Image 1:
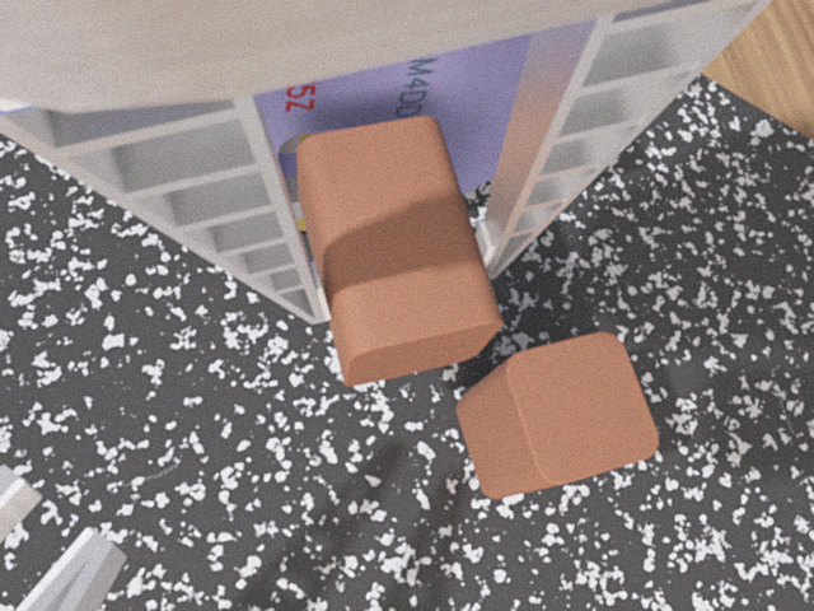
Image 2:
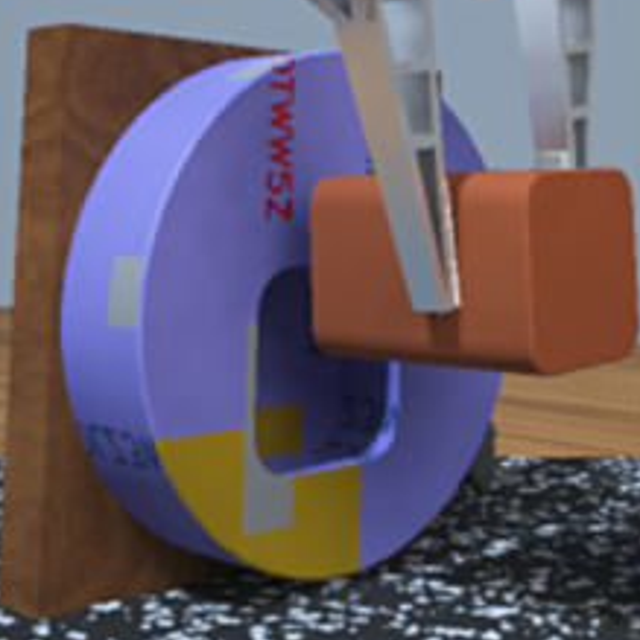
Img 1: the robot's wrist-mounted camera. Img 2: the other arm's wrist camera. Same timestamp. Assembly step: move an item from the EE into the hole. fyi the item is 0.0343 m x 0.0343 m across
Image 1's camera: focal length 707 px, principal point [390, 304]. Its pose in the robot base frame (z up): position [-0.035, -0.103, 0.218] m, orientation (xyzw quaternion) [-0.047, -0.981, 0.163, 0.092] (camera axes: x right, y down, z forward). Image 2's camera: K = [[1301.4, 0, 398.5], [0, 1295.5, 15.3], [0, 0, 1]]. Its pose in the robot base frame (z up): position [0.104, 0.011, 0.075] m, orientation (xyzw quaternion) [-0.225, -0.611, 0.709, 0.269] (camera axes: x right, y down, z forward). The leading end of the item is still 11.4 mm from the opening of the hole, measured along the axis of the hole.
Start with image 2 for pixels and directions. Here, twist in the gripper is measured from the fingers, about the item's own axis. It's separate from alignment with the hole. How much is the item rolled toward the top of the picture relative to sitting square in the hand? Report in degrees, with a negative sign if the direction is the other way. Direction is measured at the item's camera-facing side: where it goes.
6.3
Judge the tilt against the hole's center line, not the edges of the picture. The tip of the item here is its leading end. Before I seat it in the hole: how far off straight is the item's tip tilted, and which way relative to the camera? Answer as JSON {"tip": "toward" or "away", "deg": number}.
{"tip": "toward", "deg": 1.8}
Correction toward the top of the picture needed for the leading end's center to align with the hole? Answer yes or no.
No
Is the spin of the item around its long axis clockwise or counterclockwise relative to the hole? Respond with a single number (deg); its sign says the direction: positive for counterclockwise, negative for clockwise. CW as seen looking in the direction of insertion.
3.4
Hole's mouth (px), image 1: [348, 166]
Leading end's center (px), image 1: [365, 162]
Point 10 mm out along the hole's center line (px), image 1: [356, 198]
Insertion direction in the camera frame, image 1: [-0.22, -0.93, 0.29]
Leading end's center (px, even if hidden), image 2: [370, 260]
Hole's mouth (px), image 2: [331, 365]
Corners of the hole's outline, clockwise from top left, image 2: [258, 267], [399, 263], [397, 455], [252, 482]
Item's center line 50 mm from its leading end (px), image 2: [581, 267]
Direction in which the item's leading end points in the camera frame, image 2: [-0.75, 0.10, 0.65]
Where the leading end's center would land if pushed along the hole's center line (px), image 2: [331, 258]
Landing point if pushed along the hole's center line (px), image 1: [355, 123]
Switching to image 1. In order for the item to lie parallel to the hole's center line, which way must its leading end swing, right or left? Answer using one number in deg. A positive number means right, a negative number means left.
1.9
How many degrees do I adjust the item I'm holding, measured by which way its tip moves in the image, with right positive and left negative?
1.9°
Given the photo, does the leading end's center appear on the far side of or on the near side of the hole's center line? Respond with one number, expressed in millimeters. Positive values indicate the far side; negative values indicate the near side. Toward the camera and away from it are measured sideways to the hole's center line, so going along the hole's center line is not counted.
-21.2
